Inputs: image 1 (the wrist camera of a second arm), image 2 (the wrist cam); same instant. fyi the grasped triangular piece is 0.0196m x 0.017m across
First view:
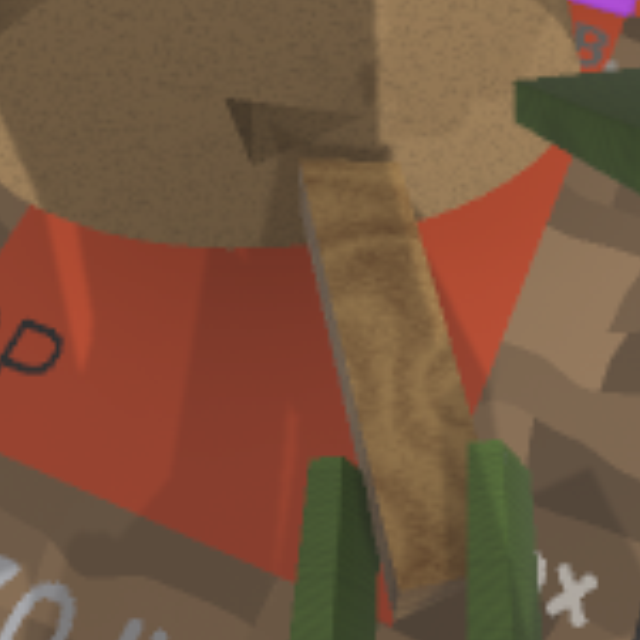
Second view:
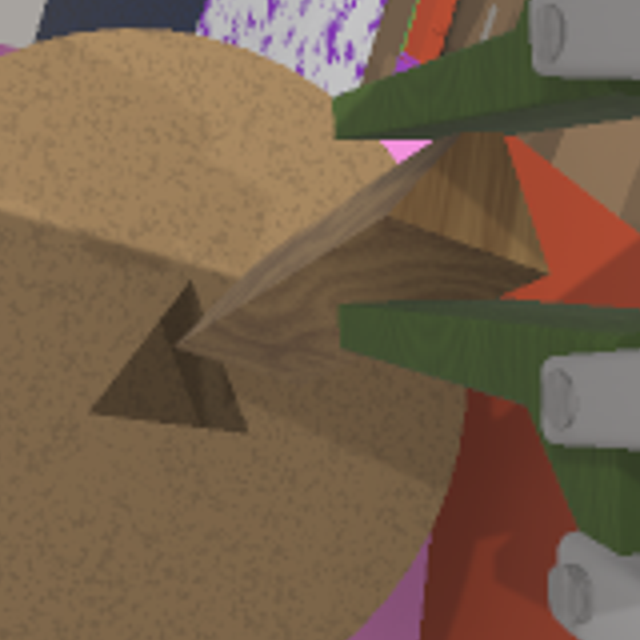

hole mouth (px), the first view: (281, 127)
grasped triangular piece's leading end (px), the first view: (333, 178)
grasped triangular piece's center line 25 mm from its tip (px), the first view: (369, 323)
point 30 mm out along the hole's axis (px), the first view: (284, 306)
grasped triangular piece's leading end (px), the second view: (246, 329)
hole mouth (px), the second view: (177, 375)
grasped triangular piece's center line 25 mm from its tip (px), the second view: (320, 286)
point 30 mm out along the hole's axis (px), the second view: (245, 370)
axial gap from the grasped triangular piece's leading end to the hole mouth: 7 mm
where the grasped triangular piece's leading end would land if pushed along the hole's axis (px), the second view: (230, 331)
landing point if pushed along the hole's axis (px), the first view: (331, 141)
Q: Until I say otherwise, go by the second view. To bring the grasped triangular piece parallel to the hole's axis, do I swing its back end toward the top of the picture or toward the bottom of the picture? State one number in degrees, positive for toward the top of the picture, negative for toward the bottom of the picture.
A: -9.3
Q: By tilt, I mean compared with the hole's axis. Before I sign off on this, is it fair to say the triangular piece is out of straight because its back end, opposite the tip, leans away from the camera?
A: Yes
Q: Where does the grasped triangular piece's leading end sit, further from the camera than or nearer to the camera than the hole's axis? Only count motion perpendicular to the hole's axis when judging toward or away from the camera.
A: further
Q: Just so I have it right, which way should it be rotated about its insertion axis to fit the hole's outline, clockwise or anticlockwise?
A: Anticlockwise
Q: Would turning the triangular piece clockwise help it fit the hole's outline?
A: No.
